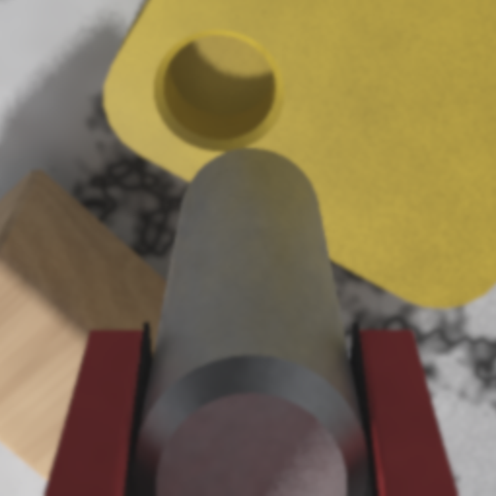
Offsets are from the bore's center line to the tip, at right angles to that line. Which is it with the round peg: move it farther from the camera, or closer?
Move it closer to the camera, 2.1 mm.

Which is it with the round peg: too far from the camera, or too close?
Too far from the camera, 2.1 mm.

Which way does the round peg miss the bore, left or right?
right

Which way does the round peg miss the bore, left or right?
right

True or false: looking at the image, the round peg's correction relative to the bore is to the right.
False

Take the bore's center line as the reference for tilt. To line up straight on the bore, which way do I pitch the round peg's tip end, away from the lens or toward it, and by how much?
Toward the lens, 10°

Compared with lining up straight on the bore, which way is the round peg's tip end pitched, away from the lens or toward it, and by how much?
Away from the lens, 10°

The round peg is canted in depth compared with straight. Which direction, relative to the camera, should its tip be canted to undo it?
Toward the camera
